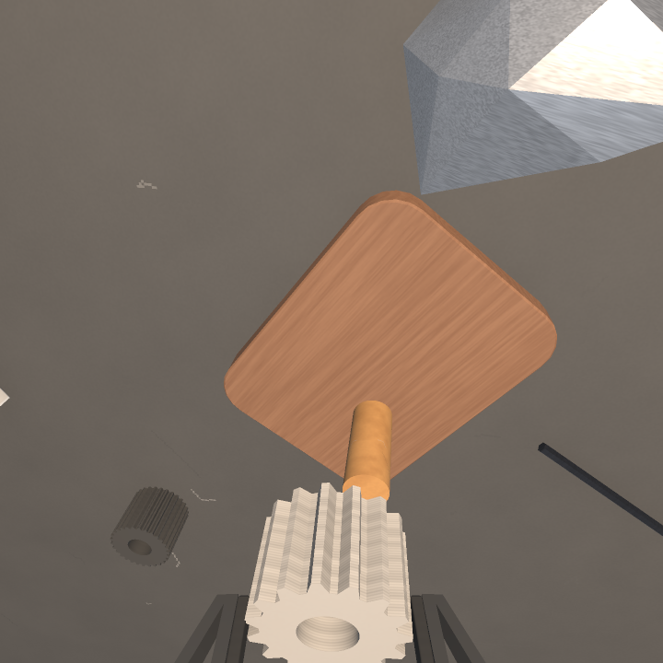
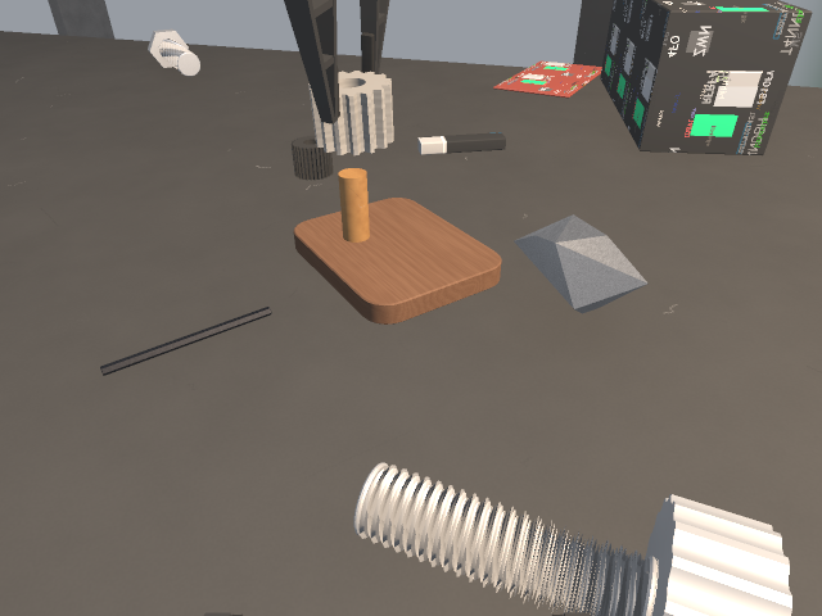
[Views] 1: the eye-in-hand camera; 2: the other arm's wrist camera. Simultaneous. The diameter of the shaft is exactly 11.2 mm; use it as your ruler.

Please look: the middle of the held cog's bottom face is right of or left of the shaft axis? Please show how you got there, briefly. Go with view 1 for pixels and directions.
Leading end at (334, 532), shaft at (365, 491)
Gap along the axis ≈ 11.3 mm
Pushed straight on, it lands at (340, 491)
Its miss has a component of 24.9 px left
Scale that way ≈ 4.24 px/mm
Offset = 24.9 / 4.24 = 5.9 mm
So: left

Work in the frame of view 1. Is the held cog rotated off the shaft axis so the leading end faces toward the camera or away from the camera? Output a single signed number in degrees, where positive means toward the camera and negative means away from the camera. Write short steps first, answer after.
Leading end at (334, 532)
20 mm back along its center line: (328, 625)
If it were straight, that would be at (321, 624)
The difference has a component of 0.4 px toward the camera
At about 3.0 px/mm, that's 0.4 / 3.0 = 0.1 mm
Its rear end leans asin(0.1 / 20) = 0° that way
So: 0

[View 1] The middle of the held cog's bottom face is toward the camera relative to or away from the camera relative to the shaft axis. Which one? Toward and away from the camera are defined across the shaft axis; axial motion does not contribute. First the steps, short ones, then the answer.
View 1: leading end at (334, 532), shaft at (365, 491)
View 2: leading end at (354, 139), shaft at (352, 173)
Let g be the gap along the axis, d the offset away from view 1's camera, and s the offset to the right in view 1
s ≈ -5.9 mm
In view 1 it looks 9.1 mm out along the axis: 0.75 g + 0.66 d + 0.02 s = 9.1
In view 2 it looks 1.8 mm across the axis (right is positive): -0.88 d - 0.48 s = 1.8
Solving: g = 11.3 mm, d = 1.2 mm
So: away
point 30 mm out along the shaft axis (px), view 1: (354, 619)
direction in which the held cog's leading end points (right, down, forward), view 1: [0.07, -0.51, 0.86]
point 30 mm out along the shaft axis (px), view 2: (347, 94)
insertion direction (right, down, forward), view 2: [0.02, 0.83, 0.56]
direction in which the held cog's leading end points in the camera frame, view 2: [0.04, 0.79, 0.61]
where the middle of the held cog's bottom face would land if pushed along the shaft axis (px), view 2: (356, 167)

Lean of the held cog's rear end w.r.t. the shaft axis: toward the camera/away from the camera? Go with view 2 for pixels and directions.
toward

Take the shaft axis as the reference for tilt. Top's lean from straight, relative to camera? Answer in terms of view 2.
3° toward the camera.
